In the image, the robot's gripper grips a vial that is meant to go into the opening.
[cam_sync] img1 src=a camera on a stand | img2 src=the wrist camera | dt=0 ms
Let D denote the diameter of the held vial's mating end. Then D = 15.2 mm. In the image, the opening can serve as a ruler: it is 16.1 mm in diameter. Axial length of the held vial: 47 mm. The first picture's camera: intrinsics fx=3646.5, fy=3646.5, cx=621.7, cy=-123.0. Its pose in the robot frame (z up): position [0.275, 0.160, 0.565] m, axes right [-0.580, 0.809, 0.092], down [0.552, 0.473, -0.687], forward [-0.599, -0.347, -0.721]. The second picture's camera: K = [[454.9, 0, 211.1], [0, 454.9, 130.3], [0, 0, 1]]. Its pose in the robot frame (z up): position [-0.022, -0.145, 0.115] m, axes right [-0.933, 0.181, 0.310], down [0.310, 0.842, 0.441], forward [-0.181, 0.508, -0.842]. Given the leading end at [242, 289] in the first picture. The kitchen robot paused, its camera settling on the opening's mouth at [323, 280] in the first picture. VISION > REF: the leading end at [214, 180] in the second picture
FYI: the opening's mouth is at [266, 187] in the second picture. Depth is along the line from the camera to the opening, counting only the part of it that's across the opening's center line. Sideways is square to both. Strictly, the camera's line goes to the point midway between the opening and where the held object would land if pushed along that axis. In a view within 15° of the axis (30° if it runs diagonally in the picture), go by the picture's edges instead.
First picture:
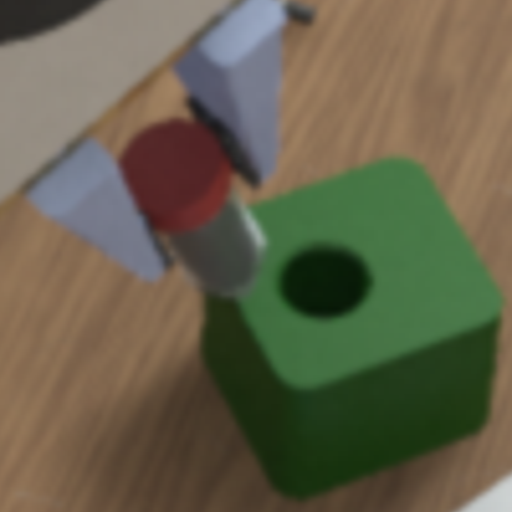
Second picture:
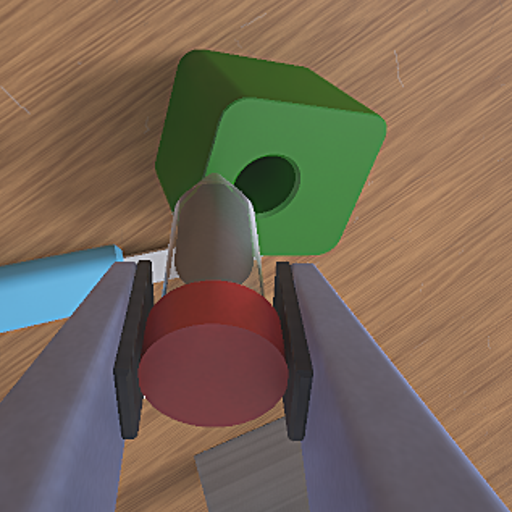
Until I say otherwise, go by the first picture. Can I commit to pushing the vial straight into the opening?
No. Tilt the vial's rear end 16° right and 10° to the far side, pivoting on its leading end. Shift the vial 14 mm right and 4 mm to the far side. Then push it straight in.
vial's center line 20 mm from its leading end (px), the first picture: [212, 238]
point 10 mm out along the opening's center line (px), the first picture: [325, 246]
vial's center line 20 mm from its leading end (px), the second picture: [213, 239]
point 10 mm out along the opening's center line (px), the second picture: [285, 213]
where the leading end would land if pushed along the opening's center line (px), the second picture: [210, 175]
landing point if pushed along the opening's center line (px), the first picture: [242, 297]
